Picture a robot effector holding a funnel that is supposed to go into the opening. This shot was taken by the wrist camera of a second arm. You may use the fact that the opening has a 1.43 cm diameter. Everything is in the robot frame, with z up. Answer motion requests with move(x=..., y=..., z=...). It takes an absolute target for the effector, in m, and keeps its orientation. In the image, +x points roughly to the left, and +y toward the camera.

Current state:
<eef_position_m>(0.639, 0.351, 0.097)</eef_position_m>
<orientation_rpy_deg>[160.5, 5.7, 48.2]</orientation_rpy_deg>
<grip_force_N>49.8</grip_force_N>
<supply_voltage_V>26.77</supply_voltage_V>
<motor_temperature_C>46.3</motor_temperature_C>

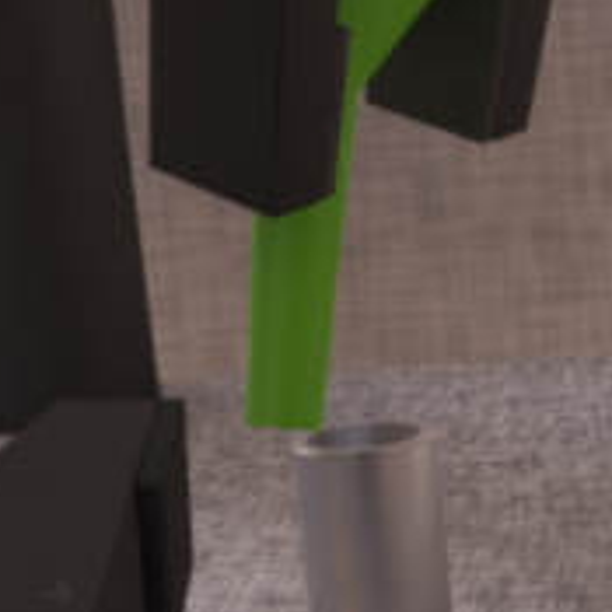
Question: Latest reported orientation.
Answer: [160.5, 5.7, 48.2]
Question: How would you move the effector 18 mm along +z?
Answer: move(x=0.639, y=0.351, z=0.115)
